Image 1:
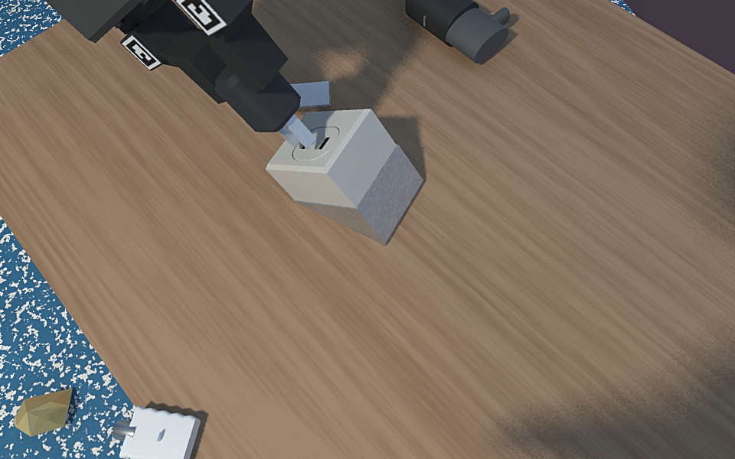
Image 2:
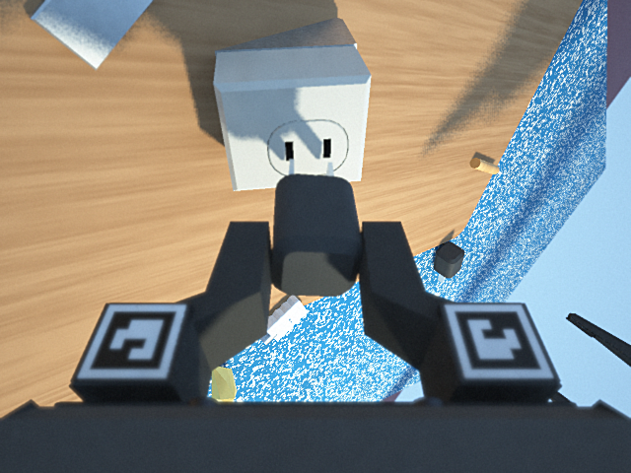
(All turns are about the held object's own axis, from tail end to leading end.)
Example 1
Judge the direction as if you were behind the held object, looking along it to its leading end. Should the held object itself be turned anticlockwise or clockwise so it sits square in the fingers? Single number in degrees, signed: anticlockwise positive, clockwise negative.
7
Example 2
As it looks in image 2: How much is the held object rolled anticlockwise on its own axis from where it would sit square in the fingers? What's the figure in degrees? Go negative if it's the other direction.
-7
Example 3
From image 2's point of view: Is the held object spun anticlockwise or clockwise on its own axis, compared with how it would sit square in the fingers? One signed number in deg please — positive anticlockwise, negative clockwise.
-7
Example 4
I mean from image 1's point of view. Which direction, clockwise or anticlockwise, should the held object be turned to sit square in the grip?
anticlockwise
